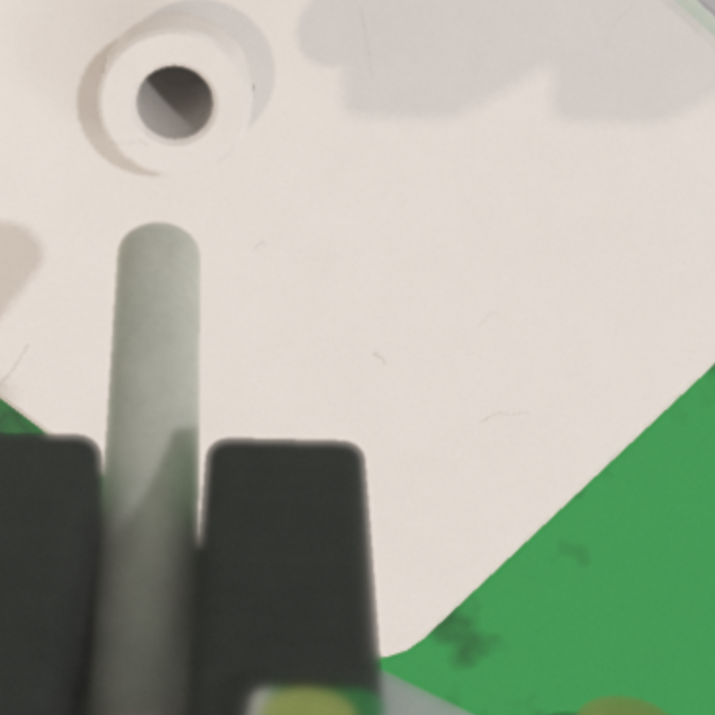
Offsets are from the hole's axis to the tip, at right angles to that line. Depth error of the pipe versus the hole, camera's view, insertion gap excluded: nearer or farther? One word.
farther
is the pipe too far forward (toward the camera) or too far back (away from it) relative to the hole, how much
too far back, 3 mm
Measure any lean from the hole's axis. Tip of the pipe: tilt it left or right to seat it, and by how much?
Right by 4°
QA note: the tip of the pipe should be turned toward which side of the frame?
Right
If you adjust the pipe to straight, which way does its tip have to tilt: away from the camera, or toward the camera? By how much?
Away from the camera, 13 degrees
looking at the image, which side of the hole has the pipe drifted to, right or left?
right
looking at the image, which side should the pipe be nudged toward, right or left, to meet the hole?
left
